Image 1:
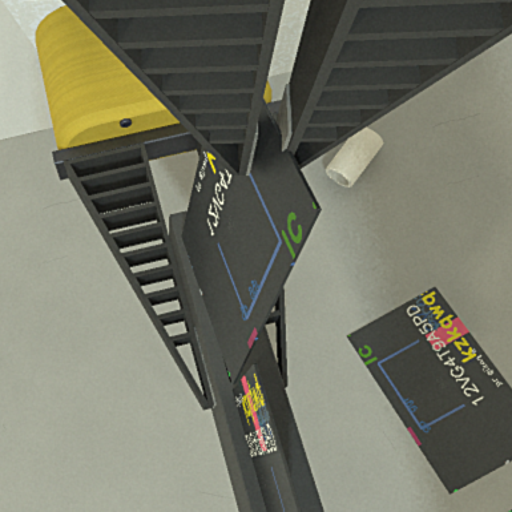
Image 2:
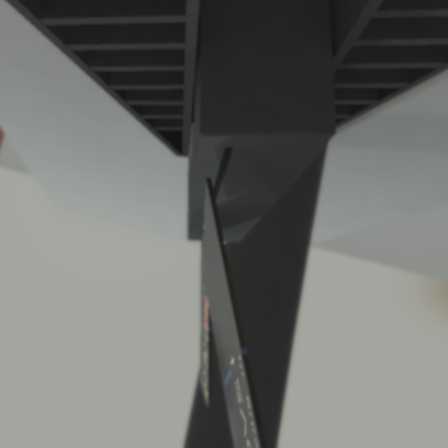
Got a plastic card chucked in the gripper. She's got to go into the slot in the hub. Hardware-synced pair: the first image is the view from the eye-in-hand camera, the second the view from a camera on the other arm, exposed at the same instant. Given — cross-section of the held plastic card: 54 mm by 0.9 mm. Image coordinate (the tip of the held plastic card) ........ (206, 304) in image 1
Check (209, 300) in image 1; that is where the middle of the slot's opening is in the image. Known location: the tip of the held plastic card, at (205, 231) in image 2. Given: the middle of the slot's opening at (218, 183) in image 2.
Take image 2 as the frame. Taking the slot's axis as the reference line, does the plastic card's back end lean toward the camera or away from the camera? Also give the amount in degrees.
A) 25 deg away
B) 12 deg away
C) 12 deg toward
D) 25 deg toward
C
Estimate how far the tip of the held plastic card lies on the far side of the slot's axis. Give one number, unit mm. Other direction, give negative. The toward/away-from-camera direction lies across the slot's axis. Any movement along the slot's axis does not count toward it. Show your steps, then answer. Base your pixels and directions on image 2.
Image 2: tip at (205, 231), slot at (218, 183)
Image 1: tip at (206, 304), slot at (209, 300)
Let g be the gap along the axis, d the offset away from image 2's camera, and s the offset to the right in image 2
s ≈ -2.8 mm
In image 2 it looks 10.7 mm out along the axis: 0.97 g + 0.23 d = 10.7
In image 1 it looks -1.6 mm out along the axis: 0.26 g - 0.82 d + 0.52 s = -1.6
Solving: g = 10.2 mm, d = 3.4 mm
So: +3.4
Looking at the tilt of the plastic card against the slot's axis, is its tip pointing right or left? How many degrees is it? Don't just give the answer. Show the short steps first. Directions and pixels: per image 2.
Tip at (205, 231)
30 mm back along its center line: (232, 371)
If it were straight, that would be at (204, 372)
The difference has a component of 27.3 px right
At about 4.99 px/mm, that's 27.3 / 4.99 = 5.5 mm
Its back end leans asin(5.5 / 30) = 11° that way, so its tip points left
So: left, 11 deg
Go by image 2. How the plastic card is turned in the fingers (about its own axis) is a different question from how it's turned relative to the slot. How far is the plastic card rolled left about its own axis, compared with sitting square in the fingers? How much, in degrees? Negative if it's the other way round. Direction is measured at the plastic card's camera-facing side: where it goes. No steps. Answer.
+17
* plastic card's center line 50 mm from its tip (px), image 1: (236, 211)
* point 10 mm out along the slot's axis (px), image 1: (211, 292)
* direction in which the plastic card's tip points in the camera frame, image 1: [-0.07, 0.62, 0.78]
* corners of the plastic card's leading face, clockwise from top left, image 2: (205, 181), (210, 180), (205, 265), (201, 266)
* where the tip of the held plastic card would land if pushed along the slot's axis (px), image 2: (205, 187)
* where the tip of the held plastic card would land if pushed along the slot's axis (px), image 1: (204, 312)
